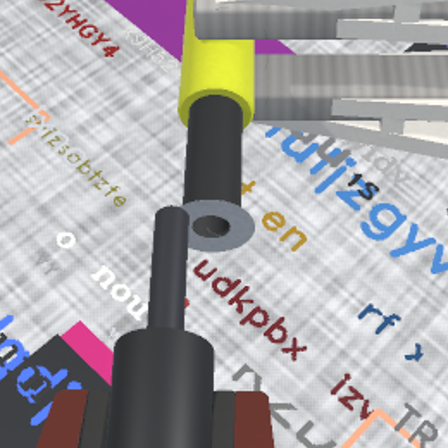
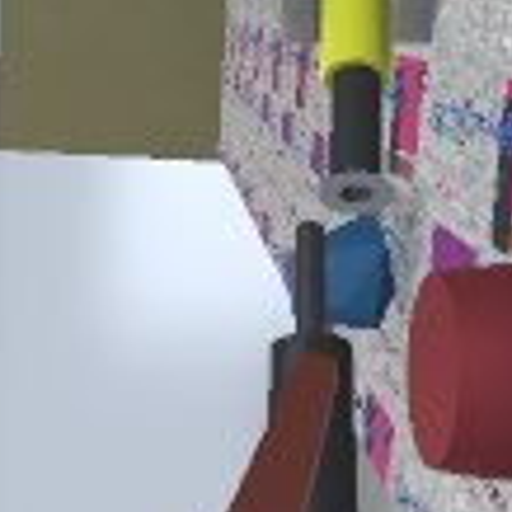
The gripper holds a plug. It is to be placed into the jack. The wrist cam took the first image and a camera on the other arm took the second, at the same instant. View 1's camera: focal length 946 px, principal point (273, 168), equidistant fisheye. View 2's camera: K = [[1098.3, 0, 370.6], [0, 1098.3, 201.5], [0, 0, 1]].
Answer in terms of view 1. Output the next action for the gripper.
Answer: Move the plug 5 mm right and 6 mm away from the camera. Then slide it straight in.
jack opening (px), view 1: (211, 226)
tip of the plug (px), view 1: (172, 212)
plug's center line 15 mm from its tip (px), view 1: (165, 326)
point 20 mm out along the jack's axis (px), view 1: (206, 372)
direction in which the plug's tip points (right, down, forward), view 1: [-0.01, -0.78, 0.62]
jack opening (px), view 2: (356, 193)
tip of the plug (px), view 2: (310, 226)
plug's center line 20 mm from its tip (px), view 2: (311, 363)
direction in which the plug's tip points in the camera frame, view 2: [-0.04, -0.85, 0.52]
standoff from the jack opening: 3 mm
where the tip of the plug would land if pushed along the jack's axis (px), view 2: (310, 209)
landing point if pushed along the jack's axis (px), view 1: (173, 195)
